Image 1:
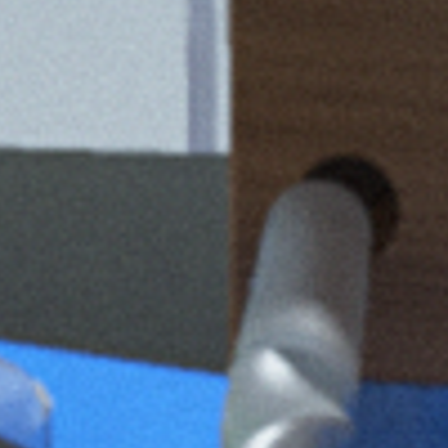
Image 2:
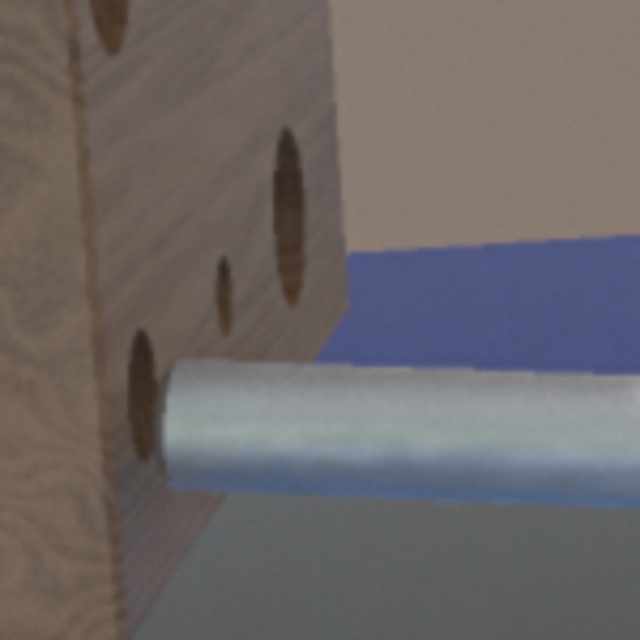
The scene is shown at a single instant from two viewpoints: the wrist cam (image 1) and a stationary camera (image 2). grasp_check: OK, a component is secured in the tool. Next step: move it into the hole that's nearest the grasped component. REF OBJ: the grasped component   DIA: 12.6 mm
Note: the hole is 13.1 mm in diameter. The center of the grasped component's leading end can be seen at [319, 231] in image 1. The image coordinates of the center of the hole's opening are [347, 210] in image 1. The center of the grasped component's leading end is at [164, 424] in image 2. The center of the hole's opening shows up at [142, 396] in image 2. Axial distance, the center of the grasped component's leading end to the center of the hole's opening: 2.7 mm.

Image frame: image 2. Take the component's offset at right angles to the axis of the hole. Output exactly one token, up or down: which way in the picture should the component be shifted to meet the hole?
up
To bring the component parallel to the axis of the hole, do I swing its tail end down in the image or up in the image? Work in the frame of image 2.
up
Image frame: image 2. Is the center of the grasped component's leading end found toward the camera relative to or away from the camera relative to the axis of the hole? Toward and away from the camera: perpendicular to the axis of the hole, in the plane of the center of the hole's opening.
toward
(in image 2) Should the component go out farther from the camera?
Yes
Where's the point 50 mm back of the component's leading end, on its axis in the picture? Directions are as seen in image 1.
[295, 377]
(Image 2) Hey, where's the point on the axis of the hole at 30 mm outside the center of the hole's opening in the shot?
[448, 388]
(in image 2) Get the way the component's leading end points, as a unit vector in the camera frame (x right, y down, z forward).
[-1.00, -0.03, 0.07]
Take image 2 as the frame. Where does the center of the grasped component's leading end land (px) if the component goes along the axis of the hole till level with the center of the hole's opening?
[137, 425]
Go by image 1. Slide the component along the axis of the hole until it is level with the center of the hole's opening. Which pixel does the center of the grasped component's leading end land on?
[320, 226]
